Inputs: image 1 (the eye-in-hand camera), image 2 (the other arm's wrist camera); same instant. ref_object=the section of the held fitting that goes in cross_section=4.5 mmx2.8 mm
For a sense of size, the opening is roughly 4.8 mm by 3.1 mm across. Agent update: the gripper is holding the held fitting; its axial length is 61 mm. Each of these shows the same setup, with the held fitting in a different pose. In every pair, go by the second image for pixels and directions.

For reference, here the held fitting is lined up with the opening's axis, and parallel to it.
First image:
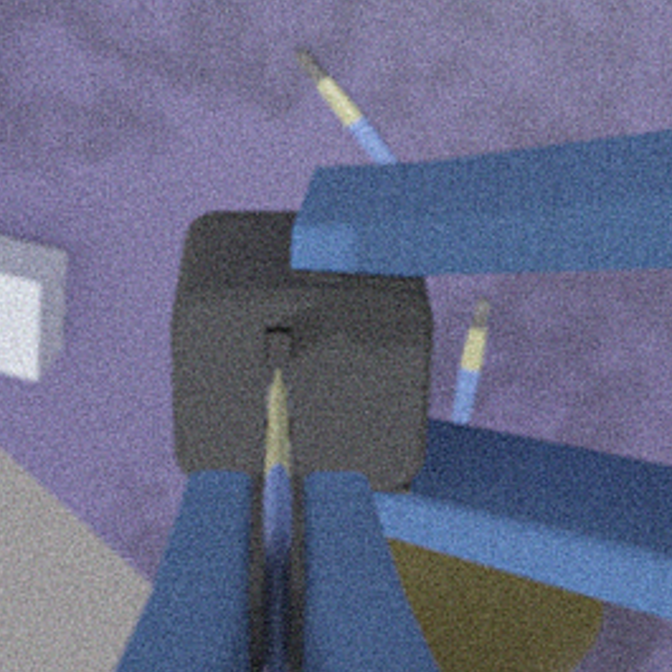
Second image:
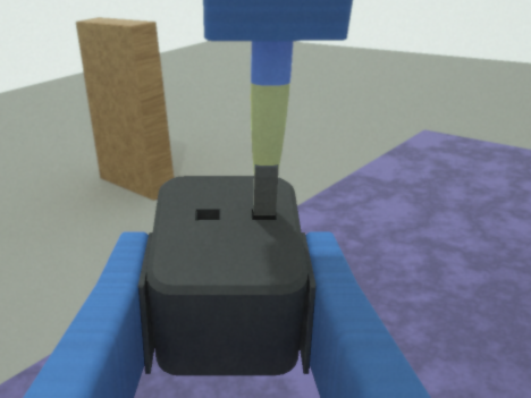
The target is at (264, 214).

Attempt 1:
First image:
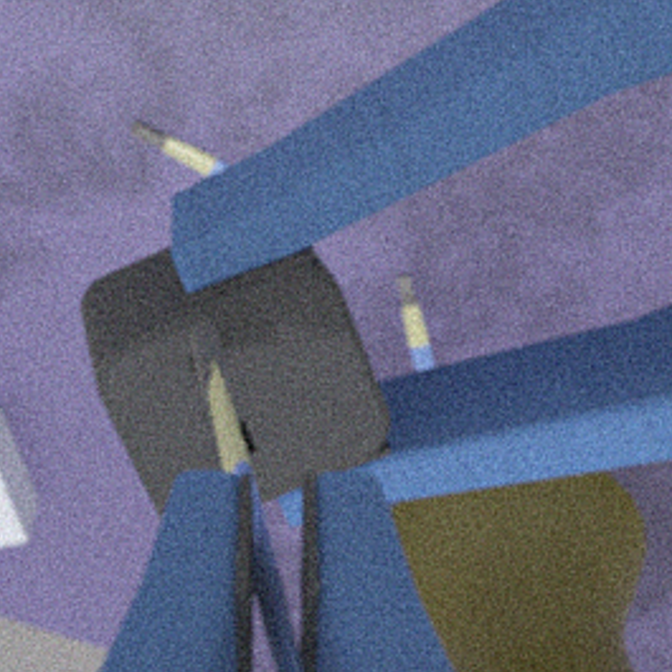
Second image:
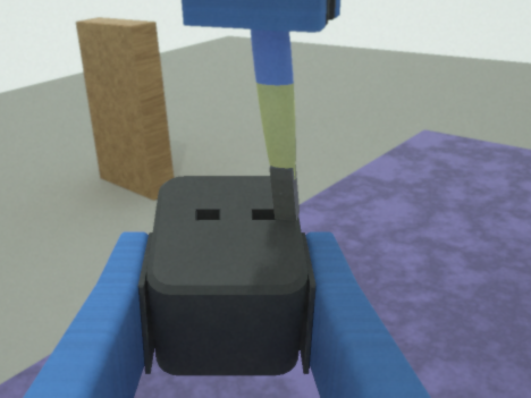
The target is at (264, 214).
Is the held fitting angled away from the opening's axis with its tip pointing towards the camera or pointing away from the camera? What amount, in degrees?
3.7 degrees towards

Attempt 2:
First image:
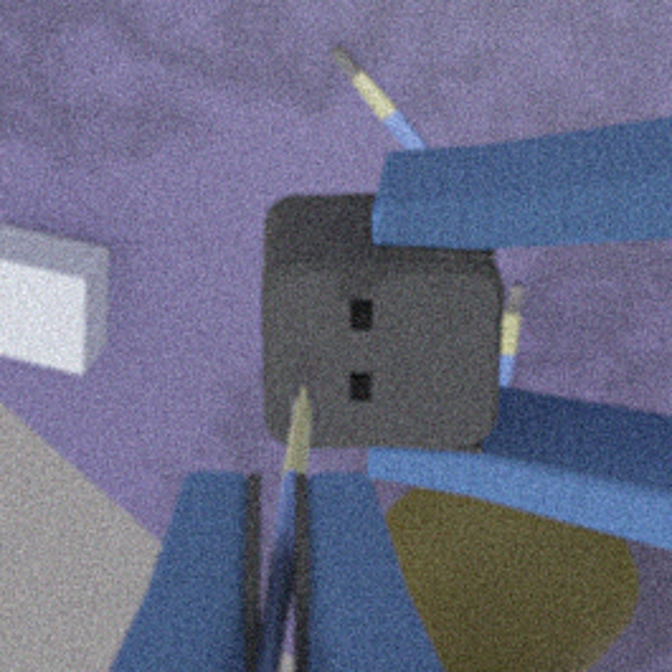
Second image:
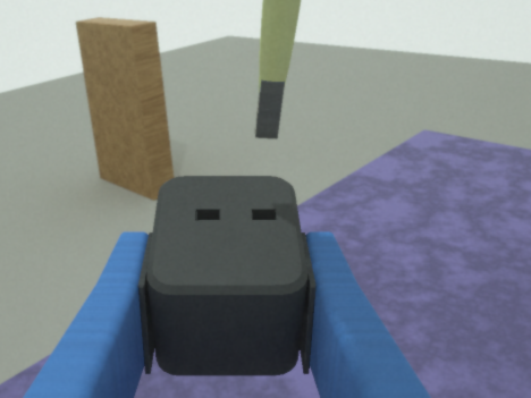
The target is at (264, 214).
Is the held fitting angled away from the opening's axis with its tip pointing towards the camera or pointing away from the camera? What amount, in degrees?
4.9 degrees towards

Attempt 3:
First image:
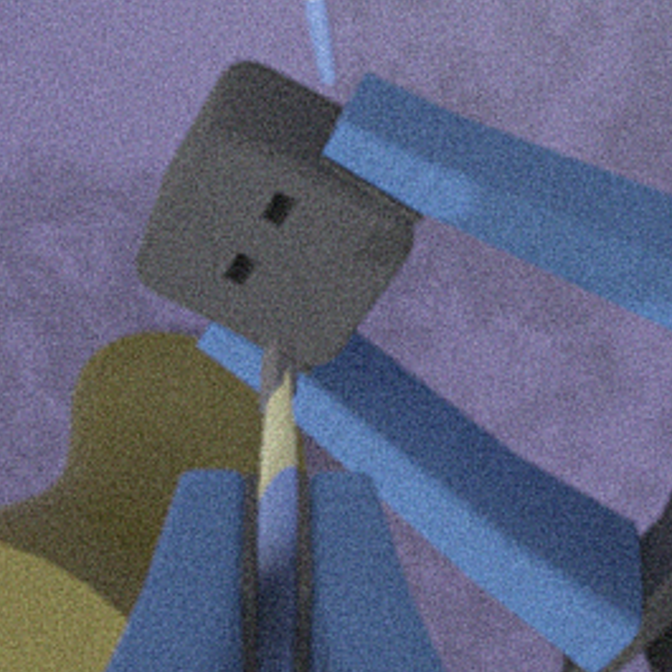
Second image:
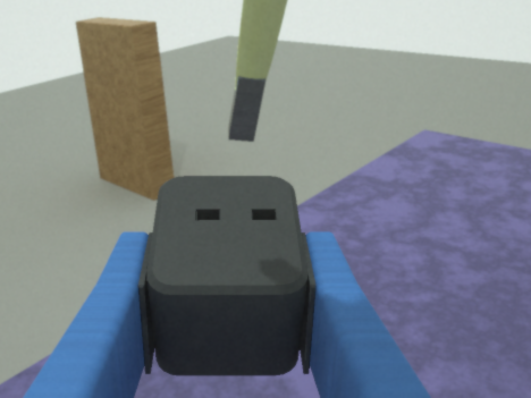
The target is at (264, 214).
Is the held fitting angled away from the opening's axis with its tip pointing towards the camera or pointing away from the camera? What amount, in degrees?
0.3 degrees away

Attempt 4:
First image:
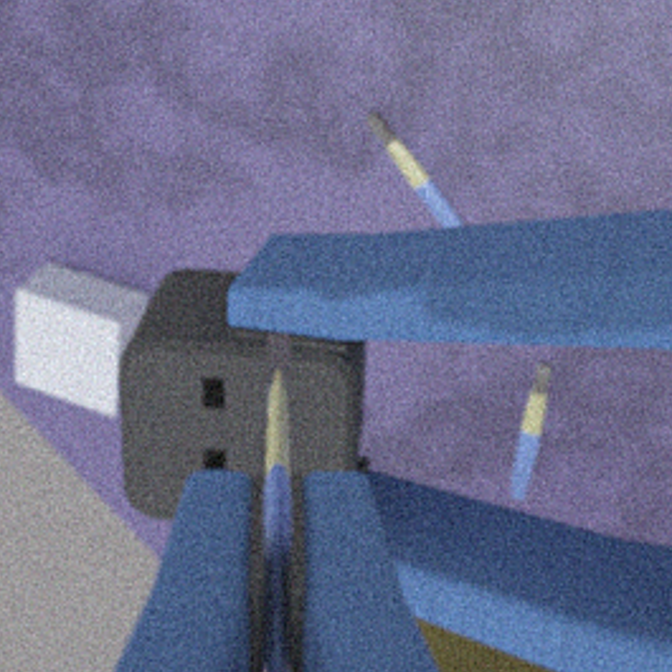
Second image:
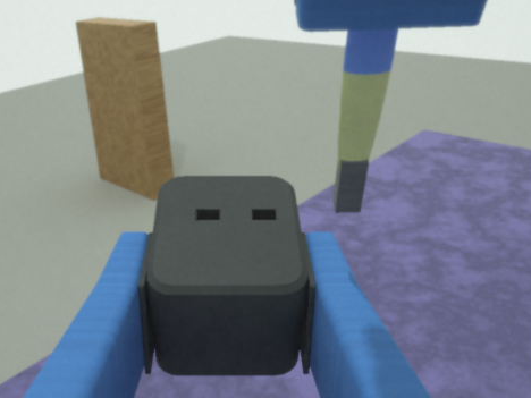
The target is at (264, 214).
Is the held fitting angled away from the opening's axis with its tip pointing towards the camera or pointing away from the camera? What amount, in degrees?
7.5 degrees away
